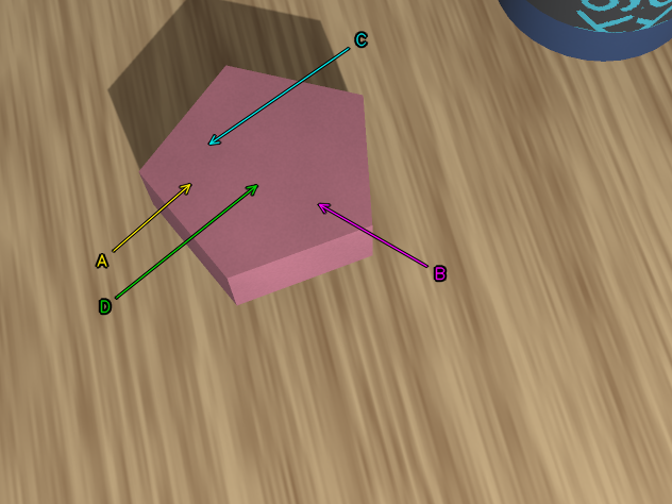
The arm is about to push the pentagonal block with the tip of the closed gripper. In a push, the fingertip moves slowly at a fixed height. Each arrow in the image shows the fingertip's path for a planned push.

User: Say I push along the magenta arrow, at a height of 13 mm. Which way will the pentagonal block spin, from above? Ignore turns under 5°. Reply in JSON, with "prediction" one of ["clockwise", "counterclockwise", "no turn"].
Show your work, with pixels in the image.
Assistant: The push goes from (426, 266) to (319, 204).
In the image, it goes mostly left.
The center of mass is at (269, 181). Projected to the push's height, it's at (268, 175).
The push's line passes through the center of mass.
Pushing left, through the center of mass, slides it with almost no turn.
Answer: {"prediction": "no turn"}
